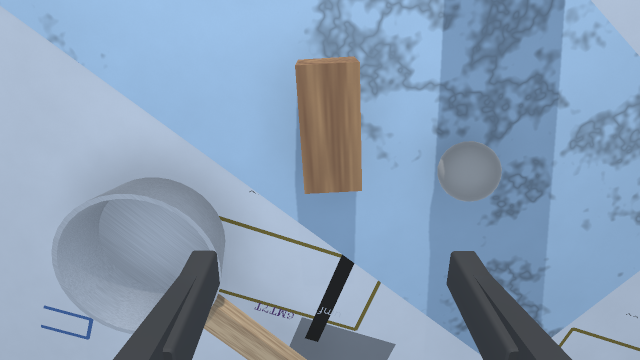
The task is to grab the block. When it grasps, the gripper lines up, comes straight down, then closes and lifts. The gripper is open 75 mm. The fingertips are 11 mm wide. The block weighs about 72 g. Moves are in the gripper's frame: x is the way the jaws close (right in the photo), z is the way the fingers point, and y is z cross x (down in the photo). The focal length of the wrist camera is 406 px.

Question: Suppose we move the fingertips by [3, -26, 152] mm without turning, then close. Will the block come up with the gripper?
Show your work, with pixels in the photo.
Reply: Open fingertips: [273, 101] and [388, 101]
Their height above the table: 21 mm
Way in: clear.
The fingers overlap it by 17 mm from their tips.
Width at the pads: 38 mm
Once gripped, the pads press on it head-on.
Weight: about 72 g
Center of mass: [329, 124], 16 mm horizontally from the middle of where it's gripped
The pads can hold that.
Answer: Yes
